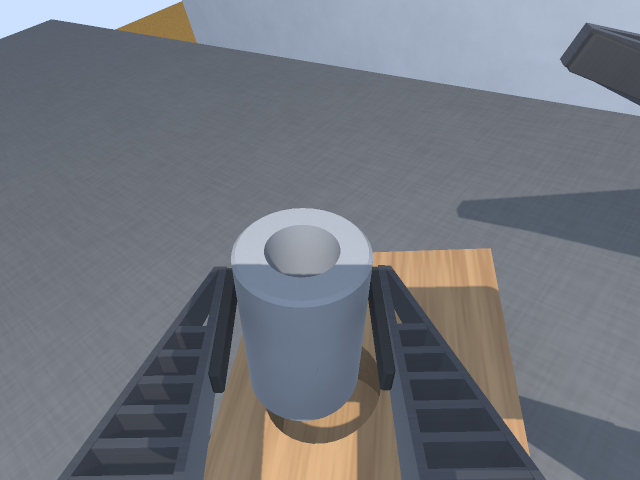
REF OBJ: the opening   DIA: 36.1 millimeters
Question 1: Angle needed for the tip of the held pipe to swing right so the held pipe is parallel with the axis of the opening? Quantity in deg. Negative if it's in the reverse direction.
+11
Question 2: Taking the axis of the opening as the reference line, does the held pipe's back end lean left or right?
Right
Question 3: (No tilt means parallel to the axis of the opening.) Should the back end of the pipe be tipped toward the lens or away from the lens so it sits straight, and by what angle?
Away from the lens, 4°
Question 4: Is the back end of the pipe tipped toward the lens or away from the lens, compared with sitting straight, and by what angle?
Toward the lens, 4°
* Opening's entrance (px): (321, 384)
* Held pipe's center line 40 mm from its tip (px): (302, 272)
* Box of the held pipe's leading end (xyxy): [250, 325, 357, 421]
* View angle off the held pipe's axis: 32 deg
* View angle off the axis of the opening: 32 deg
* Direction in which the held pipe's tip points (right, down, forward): [-0.01, 0.74, 0.67]
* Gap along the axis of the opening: 11.0 mm
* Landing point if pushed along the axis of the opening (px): (311, 388)
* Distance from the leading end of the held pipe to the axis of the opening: 3.3 mm
